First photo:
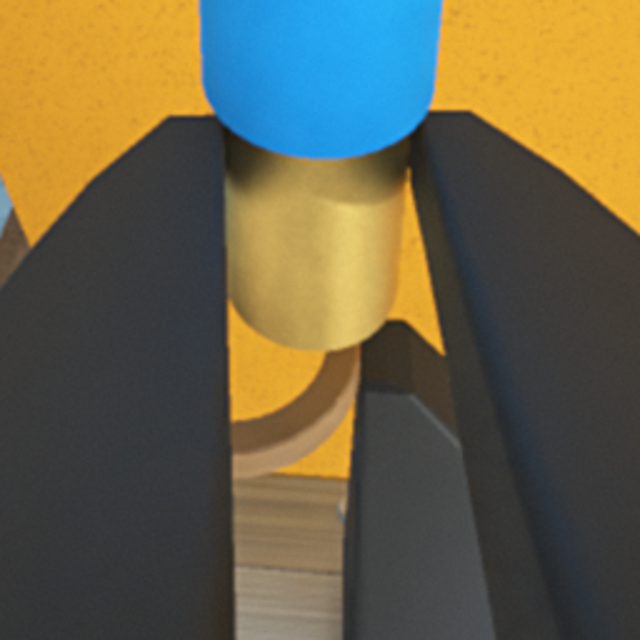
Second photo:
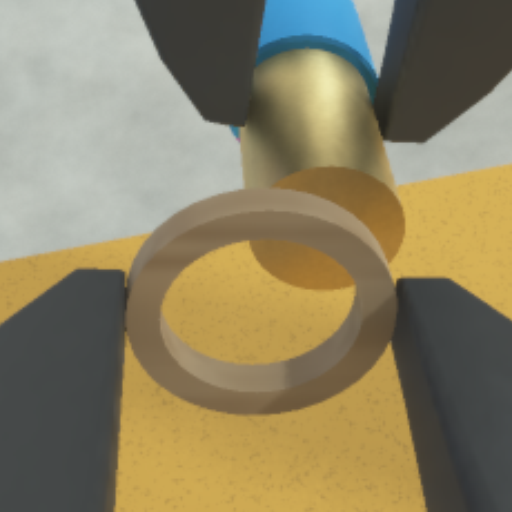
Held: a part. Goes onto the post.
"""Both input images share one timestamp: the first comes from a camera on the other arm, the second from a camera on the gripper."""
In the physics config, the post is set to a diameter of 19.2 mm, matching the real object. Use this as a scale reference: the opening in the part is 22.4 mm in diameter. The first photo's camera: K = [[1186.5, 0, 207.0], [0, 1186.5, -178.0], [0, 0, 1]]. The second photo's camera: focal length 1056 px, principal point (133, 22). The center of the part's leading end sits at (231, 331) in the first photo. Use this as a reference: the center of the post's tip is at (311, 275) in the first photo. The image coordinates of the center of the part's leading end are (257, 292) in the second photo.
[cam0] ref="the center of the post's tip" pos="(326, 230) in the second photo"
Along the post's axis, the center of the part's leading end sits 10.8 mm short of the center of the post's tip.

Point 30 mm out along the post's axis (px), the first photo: (305, 441)
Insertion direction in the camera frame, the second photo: [0.04, -0.46, 0.88]
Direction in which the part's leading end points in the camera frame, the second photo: [0.00, -0.47, 0.88]
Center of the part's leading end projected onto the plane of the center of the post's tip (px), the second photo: (251, 231)
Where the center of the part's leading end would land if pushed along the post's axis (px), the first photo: (230, 267)
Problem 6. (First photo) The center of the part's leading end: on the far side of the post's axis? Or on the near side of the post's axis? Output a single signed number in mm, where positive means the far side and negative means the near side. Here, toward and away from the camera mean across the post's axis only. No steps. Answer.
0.8
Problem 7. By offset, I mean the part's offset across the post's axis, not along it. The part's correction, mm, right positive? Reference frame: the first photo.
9.0 mm
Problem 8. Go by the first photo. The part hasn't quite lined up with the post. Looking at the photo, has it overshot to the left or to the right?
It has overshot to the left.
